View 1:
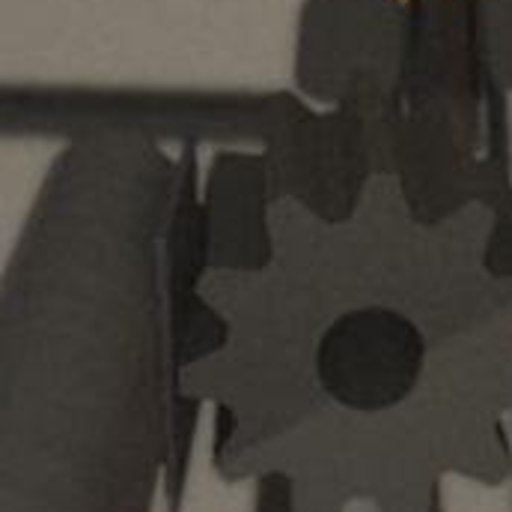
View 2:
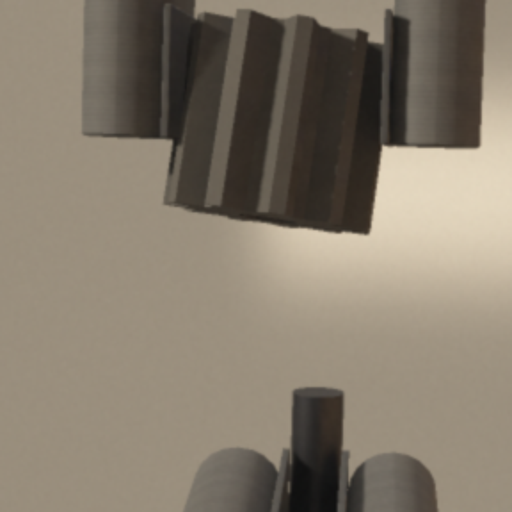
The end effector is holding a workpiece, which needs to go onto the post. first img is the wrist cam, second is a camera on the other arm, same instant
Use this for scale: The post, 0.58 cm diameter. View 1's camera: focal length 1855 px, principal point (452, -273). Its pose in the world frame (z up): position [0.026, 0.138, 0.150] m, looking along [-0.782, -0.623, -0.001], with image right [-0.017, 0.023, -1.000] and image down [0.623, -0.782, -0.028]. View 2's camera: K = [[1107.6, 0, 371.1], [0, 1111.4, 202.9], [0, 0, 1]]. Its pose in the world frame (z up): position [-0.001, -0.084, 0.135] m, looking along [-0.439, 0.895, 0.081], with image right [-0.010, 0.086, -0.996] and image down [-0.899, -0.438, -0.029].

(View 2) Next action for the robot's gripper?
Tilt the workpiece's tail end 7° left and 6° toward the camera, pivoting on its leading end. Shift the workpiece 6.2 mm right and 1.0 mm toward the camera. Then guide it straight on.
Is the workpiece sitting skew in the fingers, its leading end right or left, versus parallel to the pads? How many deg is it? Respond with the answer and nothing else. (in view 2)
left, 6°
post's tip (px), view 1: (443, 113)
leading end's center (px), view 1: (355, 228)
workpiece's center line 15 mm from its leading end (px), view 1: (366, 318)
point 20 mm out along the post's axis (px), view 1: (441, 236)
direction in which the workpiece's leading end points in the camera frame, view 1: [-0.10, -0.12, 0.99]
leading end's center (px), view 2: (268, 219)
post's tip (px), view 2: (318, 392)
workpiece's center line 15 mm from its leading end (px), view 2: (287, 88)
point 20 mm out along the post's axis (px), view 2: (324, 213)
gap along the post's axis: 19.2 mm
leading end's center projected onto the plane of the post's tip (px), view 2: (263, 389)
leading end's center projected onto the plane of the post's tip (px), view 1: (367, 111)
